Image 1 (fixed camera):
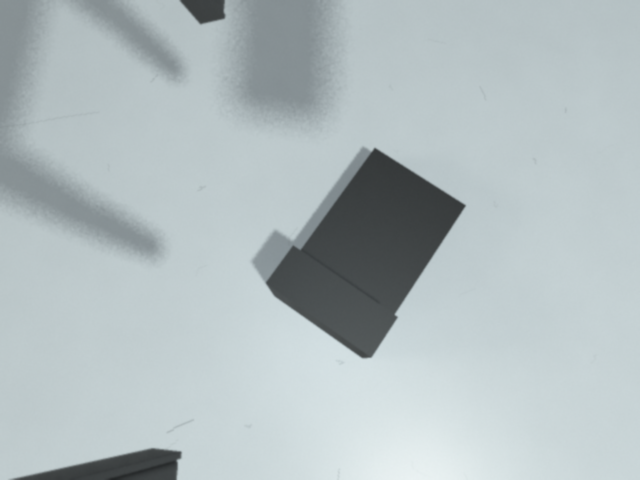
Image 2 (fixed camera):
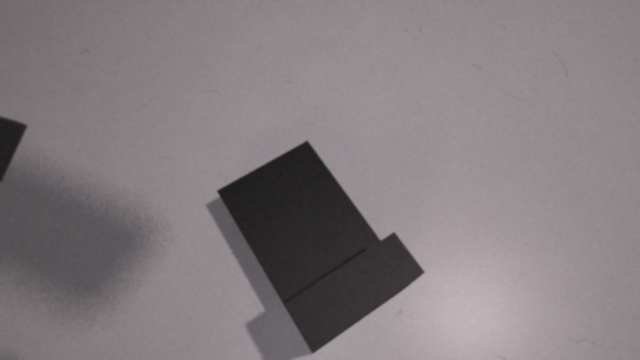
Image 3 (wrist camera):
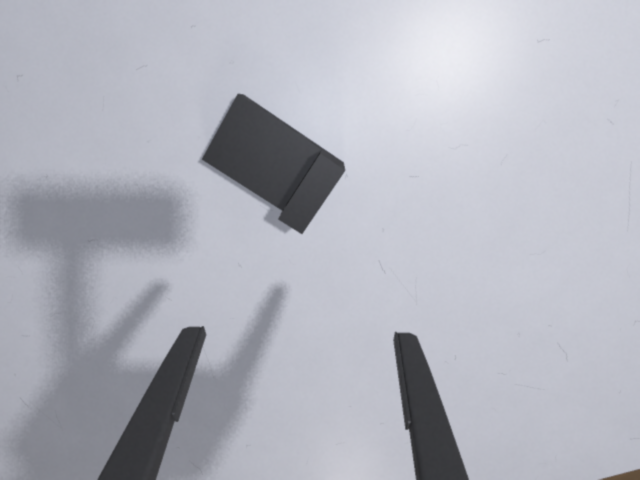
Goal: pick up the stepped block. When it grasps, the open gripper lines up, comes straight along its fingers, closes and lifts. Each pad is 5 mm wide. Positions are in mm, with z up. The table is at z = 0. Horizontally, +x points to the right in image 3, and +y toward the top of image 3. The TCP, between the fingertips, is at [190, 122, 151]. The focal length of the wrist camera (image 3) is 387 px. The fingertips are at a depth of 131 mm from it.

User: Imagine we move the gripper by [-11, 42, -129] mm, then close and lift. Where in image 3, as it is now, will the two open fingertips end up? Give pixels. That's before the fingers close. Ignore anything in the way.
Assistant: [246, 159] and [349, 160]

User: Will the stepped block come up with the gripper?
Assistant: Yes.

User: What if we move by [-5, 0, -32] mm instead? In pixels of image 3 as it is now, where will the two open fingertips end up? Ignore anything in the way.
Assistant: [216, 289] and [369, 293]

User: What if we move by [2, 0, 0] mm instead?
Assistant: [211, 330] and [400, 335]

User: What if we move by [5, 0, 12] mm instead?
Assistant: [210, 351] and [417, 357]
